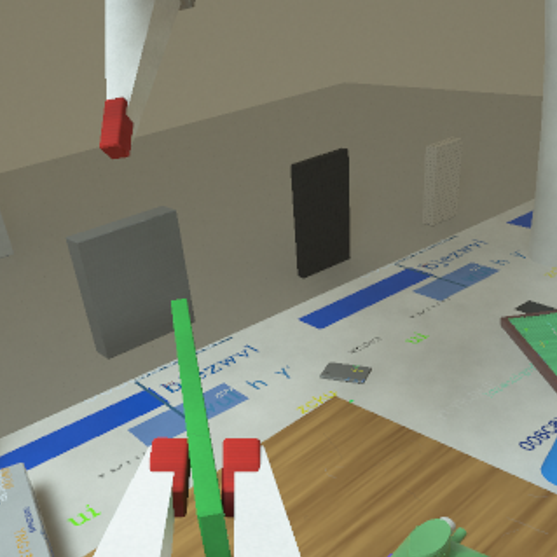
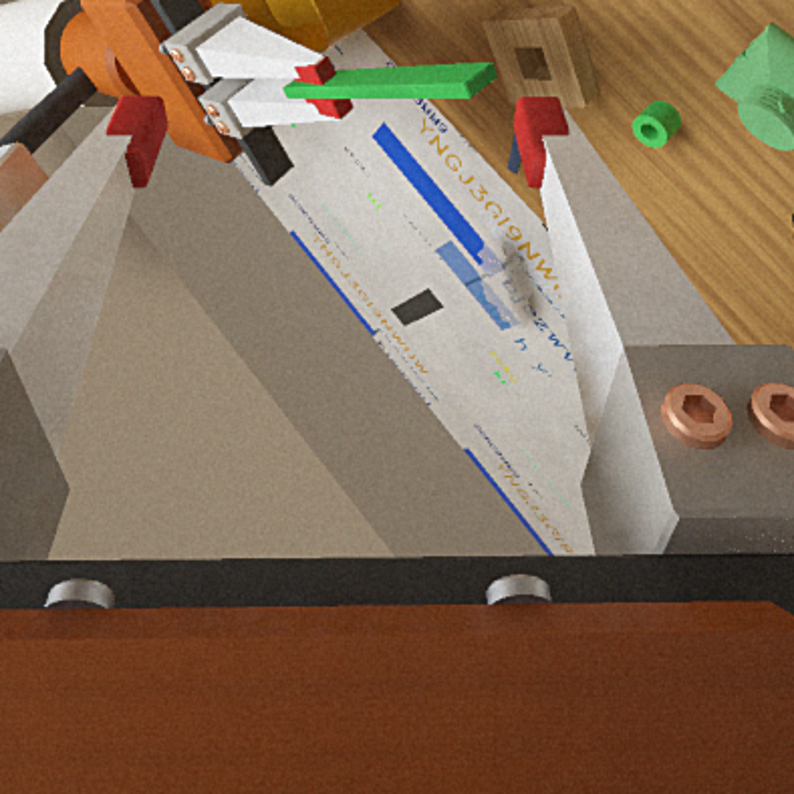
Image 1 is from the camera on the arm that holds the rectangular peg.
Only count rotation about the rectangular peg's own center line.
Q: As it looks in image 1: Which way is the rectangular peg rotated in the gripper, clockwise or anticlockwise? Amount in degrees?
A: anticlockwise, 7°
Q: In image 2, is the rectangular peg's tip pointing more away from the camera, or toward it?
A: toward
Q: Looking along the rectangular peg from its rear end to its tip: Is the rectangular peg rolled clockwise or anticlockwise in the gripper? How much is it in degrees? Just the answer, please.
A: anticlockwise, 7°
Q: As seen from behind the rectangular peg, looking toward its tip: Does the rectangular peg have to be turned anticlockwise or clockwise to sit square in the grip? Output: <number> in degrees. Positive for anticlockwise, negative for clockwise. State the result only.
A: -7
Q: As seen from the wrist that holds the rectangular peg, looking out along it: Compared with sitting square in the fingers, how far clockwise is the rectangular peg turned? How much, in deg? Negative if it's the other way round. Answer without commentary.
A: -7
